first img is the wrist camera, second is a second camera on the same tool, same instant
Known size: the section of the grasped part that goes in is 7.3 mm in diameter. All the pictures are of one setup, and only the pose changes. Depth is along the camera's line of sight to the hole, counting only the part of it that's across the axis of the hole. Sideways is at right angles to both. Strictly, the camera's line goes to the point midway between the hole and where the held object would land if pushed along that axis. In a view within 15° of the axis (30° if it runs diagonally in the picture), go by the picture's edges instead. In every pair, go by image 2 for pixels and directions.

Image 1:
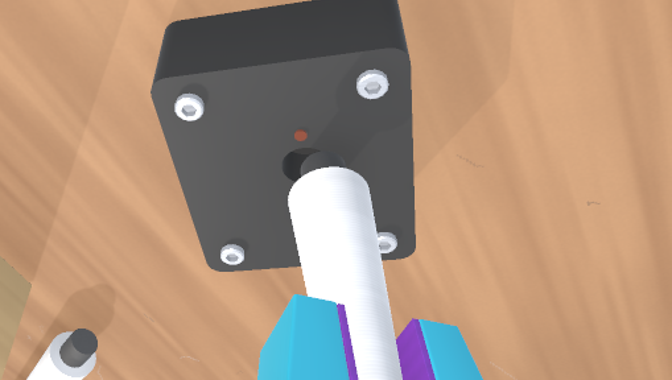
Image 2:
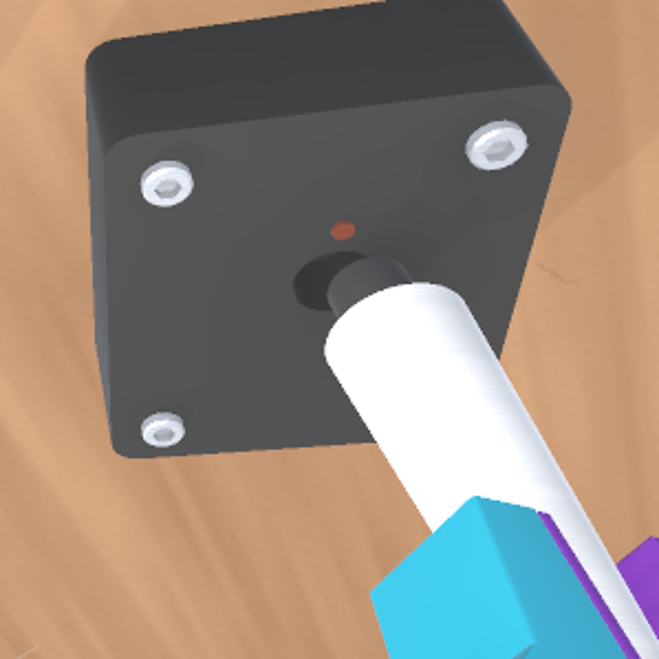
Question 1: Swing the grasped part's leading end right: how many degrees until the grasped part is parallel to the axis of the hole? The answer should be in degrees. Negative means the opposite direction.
+6
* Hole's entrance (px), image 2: (335,281)
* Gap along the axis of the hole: 0.5 mm

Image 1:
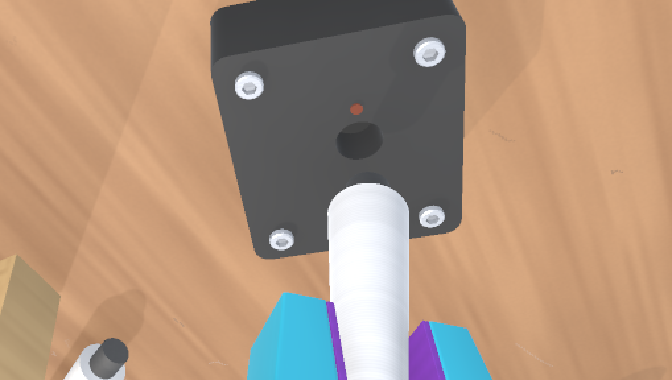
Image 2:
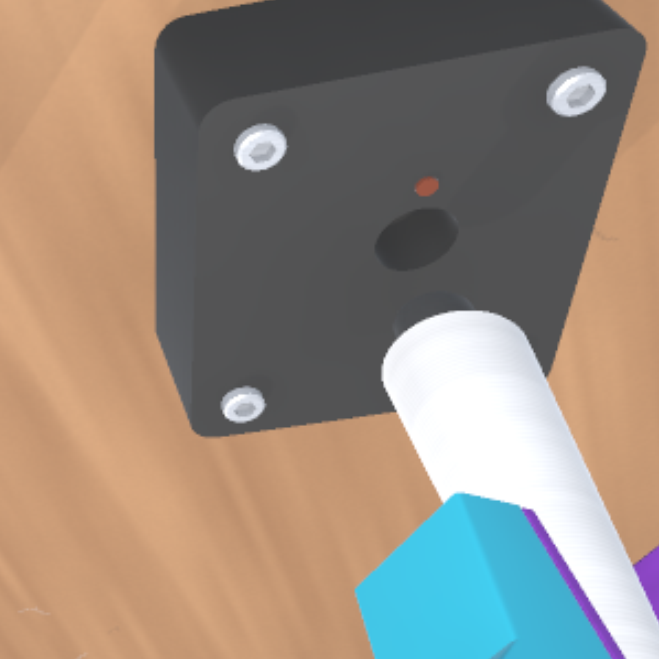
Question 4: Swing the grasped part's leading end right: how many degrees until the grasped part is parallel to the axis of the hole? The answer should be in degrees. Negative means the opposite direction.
-4
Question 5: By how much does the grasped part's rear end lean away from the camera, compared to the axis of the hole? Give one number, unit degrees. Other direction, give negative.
-11
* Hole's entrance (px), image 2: (416,240)
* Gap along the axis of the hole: 6.0 mm
